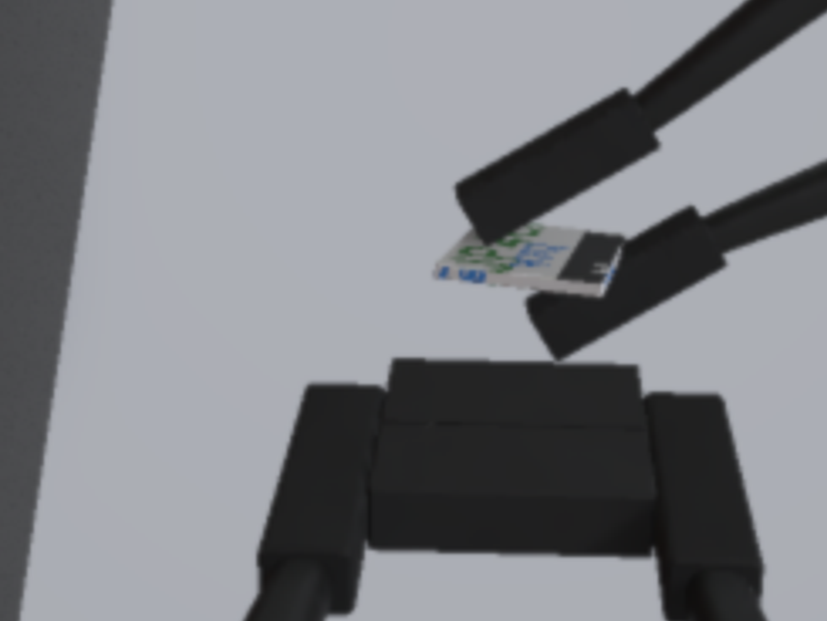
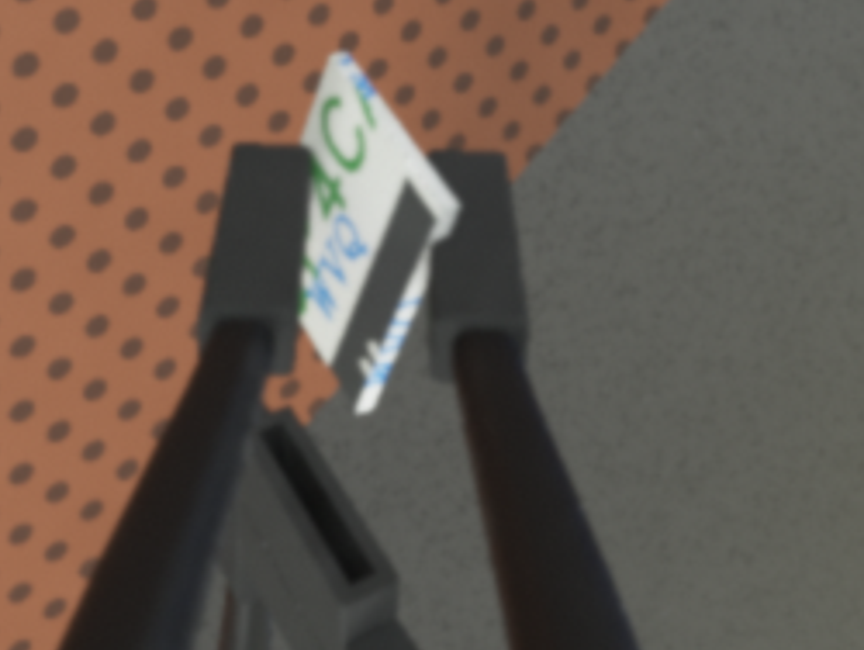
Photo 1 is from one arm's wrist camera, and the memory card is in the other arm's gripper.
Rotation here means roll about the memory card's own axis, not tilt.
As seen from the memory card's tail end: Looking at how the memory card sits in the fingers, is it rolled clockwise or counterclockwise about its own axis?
Counterclockwise
